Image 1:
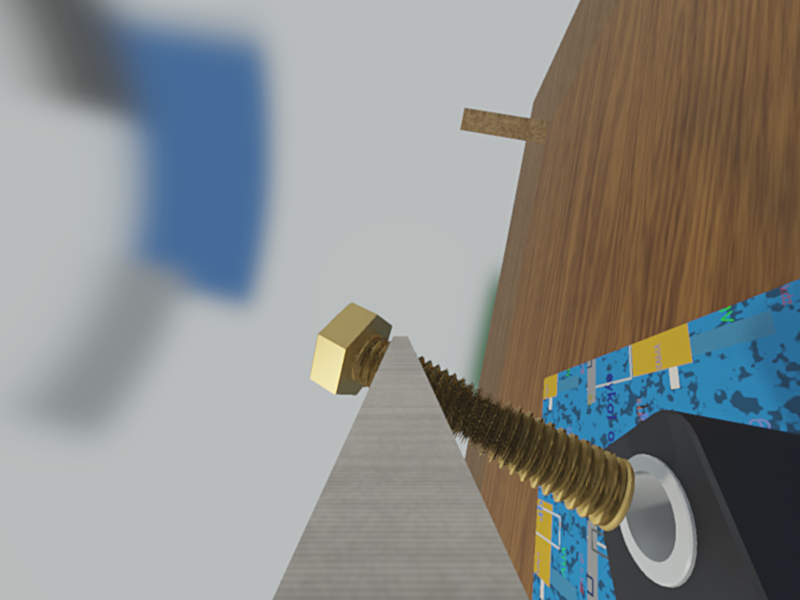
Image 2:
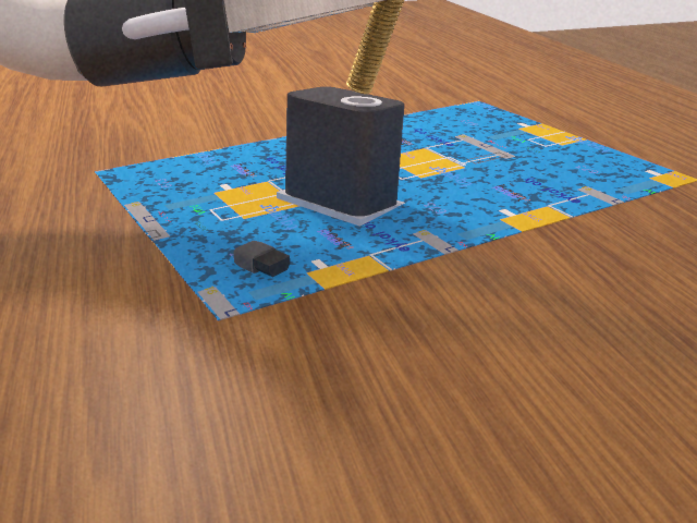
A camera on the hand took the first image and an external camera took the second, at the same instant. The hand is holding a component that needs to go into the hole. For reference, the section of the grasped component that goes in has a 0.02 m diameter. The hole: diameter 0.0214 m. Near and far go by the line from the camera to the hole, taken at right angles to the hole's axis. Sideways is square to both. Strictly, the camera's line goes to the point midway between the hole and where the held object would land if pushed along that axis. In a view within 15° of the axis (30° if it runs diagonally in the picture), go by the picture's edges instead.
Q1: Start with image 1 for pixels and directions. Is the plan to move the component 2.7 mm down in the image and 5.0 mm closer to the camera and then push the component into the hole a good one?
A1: Not yet. That move goes the wrong way. Swing the component's back end 19° down in the image and 7° closer to the camera, pivoting on its leading end. Shift the component 2.7 mm down in the image and 5.0 mm farther from the camera. Then slide it straight in.
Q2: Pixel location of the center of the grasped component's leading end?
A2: [616, 495]
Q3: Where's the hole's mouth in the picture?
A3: [647, 513]
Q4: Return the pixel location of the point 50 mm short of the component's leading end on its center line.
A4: [450, 403]
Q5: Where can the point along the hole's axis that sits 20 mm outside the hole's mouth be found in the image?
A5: [570, 495]
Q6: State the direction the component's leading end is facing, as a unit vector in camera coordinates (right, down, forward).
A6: [0.85, 0.38, -0.38]
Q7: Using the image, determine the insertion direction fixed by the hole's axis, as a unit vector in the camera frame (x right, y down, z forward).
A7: [0.98, 0.16, -0.15]
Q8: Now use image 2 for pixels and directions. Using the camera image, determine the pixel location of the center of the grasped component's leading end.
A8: [358, 87]
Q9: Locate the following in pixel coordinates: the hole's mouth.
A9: [361, 100]
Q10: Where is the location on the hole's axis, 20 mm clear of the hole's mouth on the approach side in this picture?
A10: [363, 73]
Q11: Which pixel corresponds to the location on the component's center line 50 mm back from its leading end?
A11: [381, 23]
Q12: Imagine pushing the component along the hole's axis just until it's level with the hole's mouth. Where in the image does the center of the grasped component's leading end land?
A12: [357, 101]
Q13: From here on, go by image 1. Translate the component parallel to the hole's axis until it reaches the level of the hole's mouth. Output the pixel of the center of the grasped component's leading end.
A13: [657, 504]
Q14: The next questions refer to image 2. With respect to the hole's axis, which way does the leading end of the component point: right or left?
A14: Left
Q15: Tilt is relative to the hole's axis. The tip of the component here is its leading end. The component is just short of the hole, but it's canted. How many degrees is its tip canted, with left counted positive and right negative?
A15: +16°
